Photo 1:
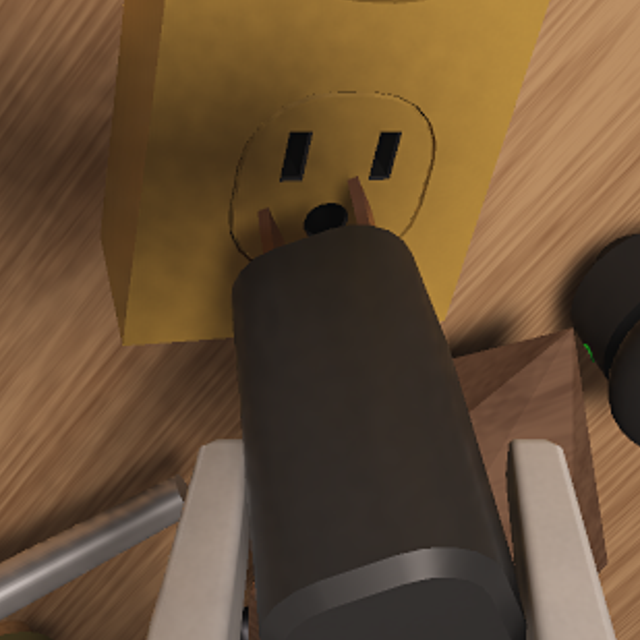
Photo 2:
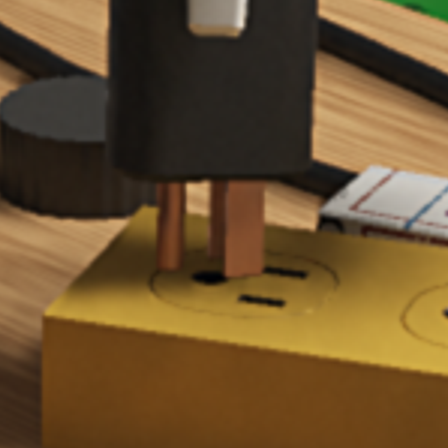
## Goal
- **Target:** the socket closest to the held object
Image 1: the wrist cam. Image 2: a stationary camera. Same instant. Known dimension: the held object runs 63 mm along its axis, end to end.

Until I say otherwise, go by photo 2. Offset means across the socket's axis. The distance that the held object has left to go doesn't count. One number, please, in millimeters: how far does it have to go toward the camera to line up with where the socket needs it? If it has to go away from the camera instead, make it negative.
+2.2 mm
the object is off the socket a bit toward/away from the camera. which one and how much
away, 2.2 mm
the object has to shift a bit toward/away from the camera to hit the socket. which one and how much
toward, 2.2 mm
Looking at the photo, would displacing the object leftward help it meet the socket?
No
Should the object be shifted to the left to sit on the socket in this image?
No
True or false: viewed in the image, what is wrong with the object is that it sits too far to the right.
False
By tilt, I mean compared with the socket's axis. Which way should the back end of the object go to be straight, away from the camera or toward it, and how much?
Toward the camera, 9.1 degrees.
